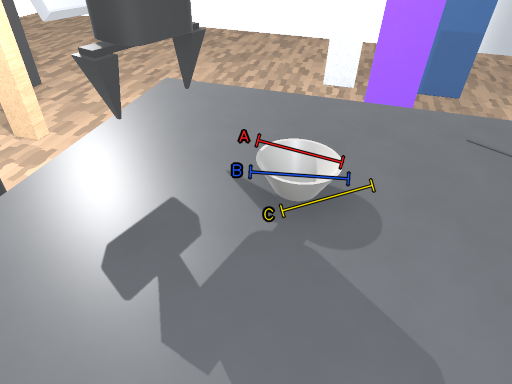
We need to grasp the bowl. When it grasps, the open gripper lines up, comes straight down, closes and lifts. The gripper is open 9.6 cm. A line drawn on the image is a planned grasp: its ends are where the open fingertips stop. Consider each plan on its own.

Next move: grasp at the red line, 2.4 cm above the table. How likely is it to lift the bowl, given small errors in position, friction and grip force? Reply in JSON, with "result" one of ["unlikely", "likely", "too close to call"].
{"result": "unlikely"}

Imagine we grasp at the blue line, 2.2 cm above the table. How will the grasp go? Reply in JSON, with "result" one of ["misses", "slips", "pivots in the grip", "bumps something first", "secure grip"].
{"result": "secure grip"}
